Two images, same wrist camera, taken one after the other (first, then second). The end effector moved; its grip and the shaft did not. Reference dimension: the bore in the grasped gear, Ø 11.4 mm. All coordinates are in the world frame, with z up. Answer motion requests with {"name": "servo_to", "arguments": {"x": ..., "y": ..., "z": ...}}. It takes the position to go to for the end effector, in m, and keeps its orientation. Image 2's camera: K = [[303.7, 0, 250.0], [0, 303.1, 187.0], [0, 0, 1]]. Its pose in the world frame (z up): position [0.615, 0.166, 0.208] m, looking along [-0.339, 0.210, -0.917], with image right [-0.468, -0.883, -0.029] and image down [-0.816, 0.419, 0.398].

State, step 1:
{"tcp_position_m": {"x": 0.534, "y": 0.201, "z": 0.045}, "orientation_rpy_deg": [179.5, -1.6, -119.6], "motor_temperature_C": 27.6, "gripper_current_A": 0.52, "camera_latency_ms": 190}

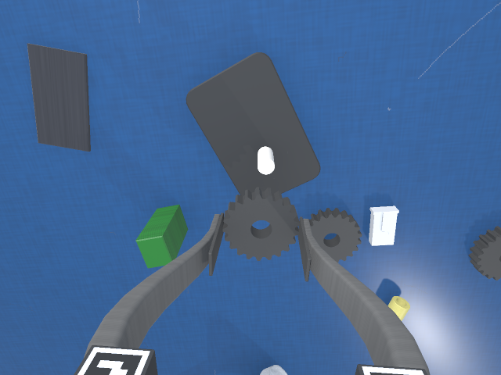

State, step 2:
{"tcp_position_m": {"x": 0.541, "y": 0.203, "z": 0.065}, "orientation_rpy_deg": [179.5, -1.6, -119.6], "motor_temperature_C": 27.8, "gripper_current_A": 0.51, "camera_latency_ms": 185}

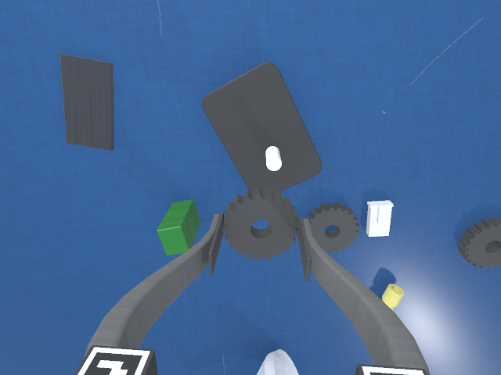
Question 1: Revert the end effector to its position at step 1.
{"name": "servo_to", "arguments": {"x": 0.534, "y": 0.201, "z": 0.045}}
